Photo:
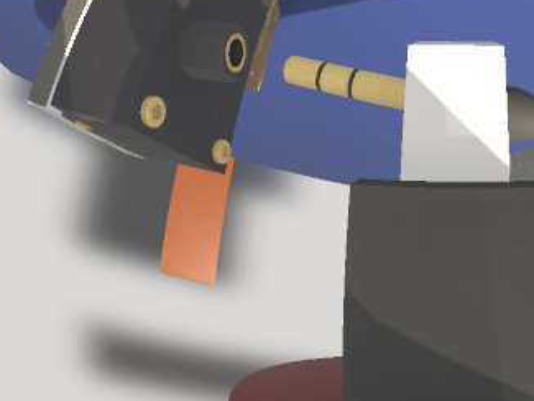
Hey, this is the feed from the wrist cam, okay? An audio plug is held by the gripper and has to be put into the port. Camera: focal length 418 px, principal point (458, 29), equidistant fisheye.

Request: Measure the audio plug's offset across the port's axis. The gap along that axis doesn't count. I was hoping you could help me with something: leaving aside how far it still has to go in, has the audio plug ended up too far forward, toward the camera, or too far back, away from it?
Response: back

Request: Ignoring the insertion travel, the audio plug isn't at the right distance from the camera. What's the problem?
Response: It's too far from the camera.
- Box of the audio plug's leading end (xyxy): [282, 58, 292, 77]
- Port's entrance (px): (236, 52)

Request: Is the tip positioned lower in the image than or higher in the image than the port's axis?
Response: Lower

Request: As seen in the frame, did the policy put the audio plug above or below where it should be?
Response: Below
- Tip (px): (288, 68)
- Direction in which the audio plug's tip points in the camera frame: [-0.98, -0.17, 0.13]

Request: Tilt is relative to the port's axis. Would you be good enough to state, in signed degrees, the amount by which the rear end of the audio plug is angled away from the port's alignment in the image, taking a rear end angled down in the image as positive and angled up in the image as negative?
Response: +8°

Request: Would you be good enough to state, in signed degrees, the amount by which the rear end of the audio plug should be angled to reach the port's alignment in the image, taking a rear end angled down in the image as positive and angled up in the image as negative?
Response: -8°
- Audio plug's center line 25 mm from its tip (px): (390, 91)
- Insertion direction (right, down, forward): [-1.00, -0.04, 0.03]
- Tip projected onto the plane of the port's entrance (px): (239, 64)

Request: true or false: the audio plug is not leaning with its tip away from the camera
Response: false

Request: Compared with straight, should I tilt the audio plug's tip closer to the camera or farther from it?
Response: Closer to the camera.
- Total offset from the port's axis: 3.2 mm
